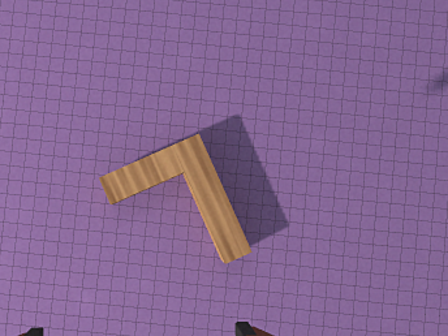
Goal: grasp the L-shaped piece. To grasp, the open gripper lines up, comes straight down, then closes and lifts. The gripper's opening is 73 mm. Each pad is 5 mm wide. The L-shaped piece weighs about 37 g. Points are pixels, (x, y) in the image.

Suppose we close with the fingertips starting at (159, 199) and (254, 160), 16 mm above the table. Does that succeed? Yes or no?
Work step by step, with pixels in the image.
Way in: clear.
The fingers overlap it by 5 mm from their tips.
Width at the pads: 20 mm
Once gripped, the pads press on it head-on.
Weight: about 37 g
Center of mass: (184, 189), 14 mm horizontally from the middle of where it's gripped
The pads can hold that.
Answer: Yes
